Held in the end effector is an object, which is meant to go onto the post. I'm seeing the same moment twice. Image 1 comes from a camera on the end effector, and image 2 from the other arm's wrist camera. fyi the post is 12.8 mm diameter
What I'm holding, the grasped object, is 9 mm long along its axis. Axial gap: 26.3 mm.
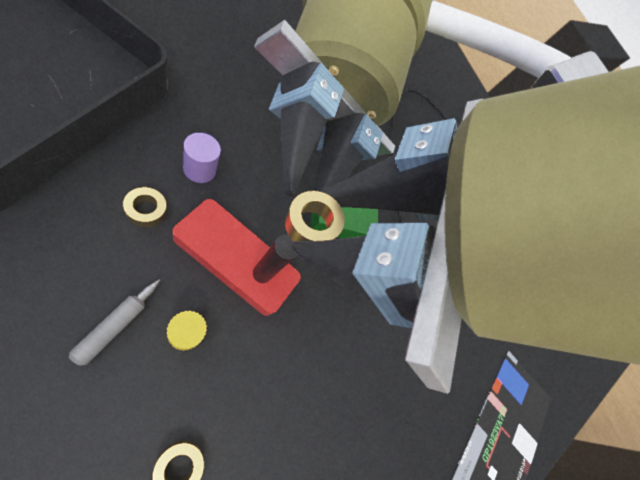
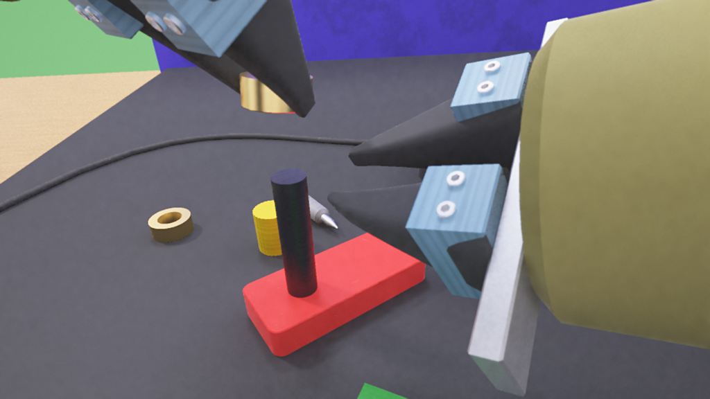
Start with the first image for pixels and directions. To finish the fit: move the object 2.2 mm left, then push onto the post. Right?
Not yet. Swing the object's back end 7 degrees right and 3 degrees down in the image, pivoting on its leading end. Then make that move, and push it straight on.
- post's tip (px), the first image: (287,246)
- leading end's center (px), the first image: (311,226)
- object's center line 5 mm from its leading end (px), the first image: (314,220)
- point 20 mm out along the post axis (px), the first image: (301,231)
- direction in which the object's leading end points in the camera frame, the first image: [-0.28, 0.40, 0.87]
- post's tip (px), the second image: (288,176)
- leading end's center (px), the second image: (277,105)
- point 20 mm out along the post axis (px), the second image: (281,122)
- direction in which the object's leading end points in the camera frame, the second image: [-0.06, 0.91, 0.41]
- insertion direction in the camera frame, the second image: [0.03, 0.87, 0.49]
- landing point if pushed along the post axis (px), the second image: (286,178)
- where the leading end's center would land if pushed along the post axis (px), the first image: (291,246)
